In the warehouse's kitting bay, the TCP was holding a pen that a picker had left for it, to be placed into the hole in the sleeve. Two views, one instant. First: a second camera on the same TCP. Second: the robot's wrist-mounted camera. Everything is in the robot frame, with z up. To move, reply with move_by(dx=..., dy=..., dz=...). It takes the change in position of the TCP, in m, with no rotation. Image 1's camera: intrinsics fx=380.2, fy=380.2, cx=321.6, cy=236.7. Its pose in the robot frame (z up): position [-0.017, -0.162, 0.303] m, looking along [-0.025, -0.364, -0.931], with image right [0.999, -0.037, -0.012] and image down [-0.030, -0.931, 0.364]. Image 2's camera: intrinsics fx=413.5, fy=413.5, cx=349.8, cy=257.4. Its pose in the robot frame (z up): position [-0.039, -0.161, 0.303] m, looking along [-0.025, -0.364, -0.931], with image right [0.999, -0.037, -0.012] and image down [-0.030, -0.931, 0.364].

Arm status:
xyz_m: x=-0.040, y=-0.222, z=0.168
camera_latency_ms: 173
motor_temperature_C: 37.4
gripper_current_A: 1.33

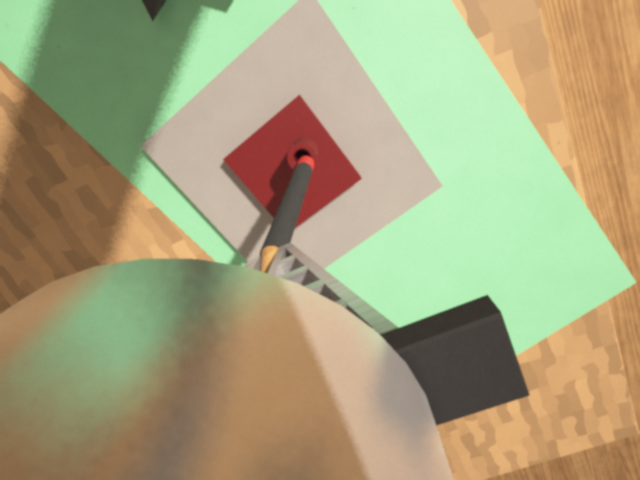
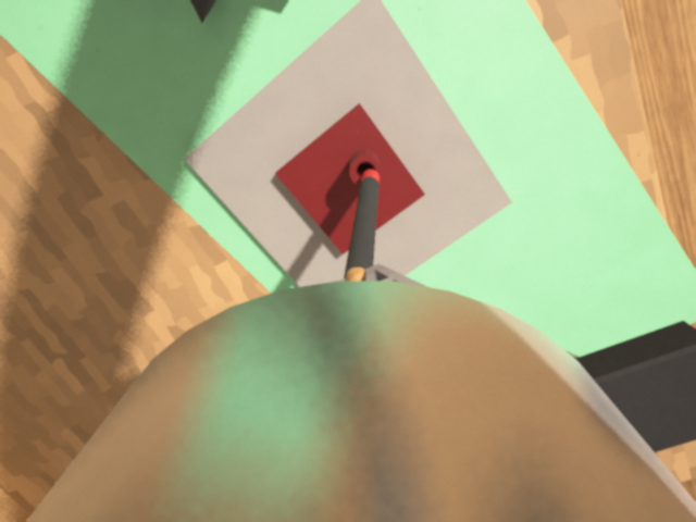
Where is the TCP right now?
x=-0.040, y=-0.222, z=0.168
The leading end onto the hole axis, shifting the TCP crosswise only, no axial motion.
move_by(dx=-0.003, dy=0.003, dz=0.000)
